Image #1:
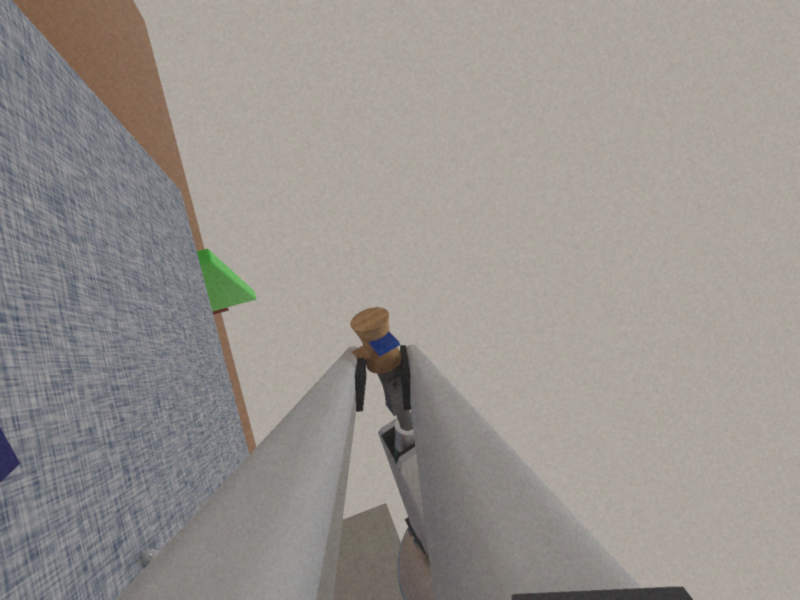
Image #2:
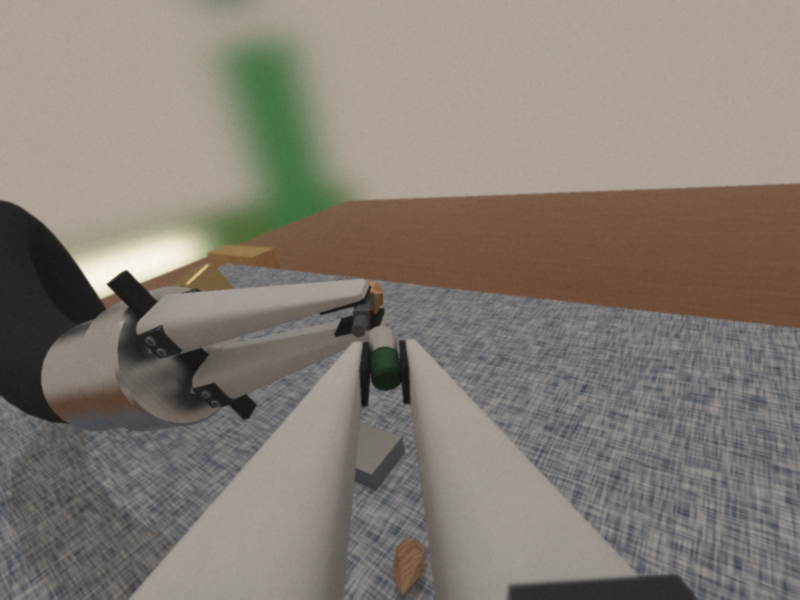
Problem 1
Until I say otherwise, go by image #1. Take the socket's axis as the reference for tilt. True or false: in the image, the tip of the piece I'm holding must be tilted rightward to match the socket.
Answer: False
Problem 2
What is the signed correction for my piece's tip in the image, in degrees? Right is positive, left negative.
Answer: -16°
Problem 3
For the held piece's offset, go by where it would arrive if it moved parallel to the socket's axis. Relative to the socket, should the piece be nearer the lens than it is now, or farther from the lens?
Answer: Farther
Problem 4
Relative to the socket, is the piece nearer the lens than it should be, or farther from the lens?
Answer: Nearer
